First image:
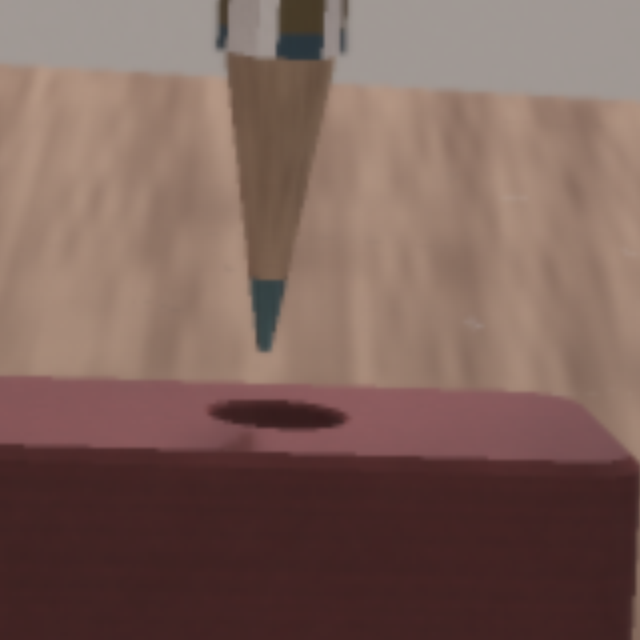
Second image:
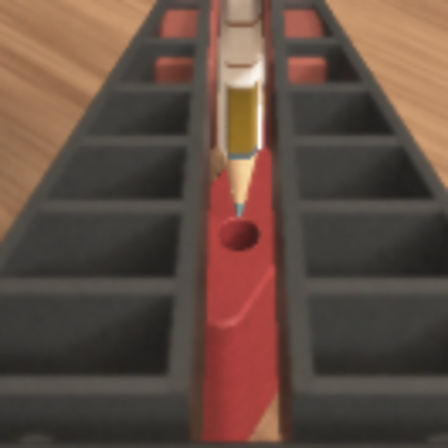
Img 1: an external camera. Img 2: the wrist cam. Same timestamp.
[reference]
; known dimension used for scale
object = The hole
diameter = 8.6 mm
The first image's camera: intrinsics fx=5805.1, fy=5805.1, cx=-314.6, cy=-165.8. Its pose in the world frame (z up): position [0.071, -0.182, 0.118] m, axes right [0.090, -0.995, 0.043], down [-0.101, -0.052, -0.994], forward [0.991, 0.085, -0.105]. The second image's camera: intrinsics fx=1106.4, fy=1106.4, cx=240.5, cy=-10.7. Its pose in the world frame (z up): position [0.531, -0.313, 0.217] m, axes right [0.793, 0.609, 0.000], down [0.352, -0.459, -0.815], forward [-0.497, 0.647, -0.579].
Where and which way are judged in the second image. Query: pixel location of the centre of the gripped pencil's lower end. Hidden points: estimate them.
x=239, y=215

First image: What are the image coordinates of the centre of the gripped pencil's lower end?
x=264, y=351

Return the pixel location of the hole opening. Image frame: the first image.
x=277, y=414

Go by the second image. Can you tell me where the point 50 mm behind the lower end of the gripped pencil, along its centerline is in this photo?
x=240, y=20

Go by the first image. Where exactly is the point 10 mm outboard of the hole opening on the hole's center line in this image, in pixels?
x=285, y=258

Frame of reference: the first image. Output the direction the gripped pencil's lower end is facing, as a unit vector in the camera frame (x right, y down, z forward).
[-0.05, 0.99, 0.10]

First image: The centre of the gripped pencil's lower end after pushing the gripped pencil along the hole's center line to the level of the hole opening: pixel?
x=260, y=415

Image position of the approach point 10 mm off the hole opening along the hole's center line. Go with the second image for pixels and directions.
x=238, y=199

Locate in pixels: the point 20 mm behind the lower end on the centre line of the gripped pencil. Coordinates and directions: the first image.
x=281, y=38

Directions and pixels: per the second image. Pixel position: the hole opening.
x=238, y=233

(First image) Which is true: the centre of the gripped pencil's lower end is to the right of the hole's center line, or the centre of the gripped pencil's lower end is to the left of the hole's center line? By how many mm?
Left, 1 mm

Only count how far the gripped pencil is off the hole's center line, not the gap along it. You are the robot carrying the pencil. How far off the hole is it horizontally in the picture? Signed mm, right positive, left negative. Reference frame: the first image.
-1 mm

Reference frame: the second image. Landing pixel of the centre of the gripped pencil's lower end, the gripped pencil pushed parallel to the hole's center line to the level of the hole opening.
x=239, y=229

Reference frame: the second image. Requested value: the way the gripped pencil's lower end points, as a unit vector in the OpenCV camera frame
[-0.01, 0.81, 0.58]
